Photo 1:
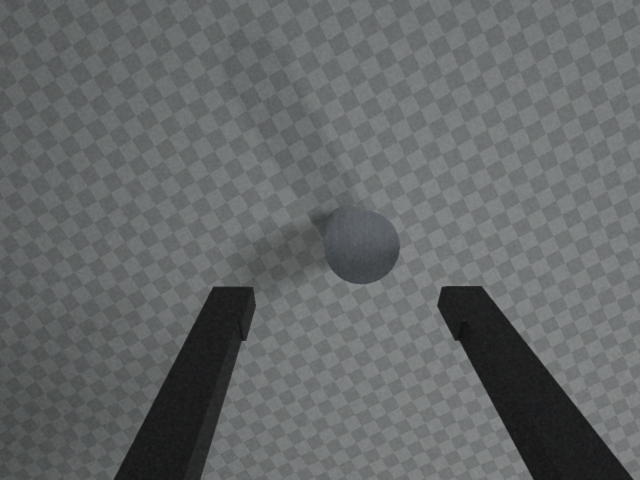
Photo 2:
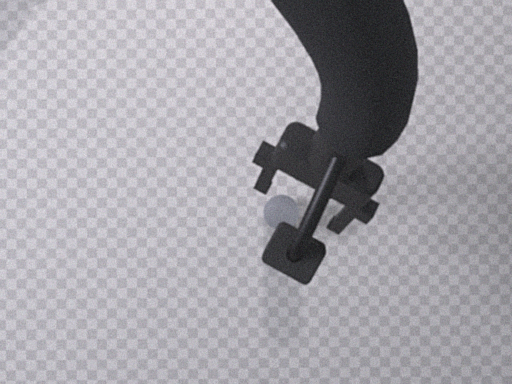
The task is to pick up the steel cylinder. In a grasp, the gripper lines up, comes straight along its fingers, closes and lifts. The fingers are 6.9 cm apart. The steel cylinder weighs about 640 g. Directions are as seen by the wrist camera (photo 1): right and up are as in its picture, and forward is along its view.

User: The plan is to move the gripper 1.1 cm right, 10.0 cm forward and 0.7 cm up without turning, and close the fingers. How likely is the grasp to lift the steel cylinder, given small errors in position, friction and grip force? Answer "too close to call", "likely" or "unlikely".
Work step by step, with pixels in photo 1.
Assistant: Open fingertips: (301, 259) and (397, 259)
Their height above the table: 1.2 cm
Way in: clear.
The fingers overlap it by 1.3 cm from their tips.
They meet a corner or a slope.
That's too steep for friction to hold.
Answer: unlikely
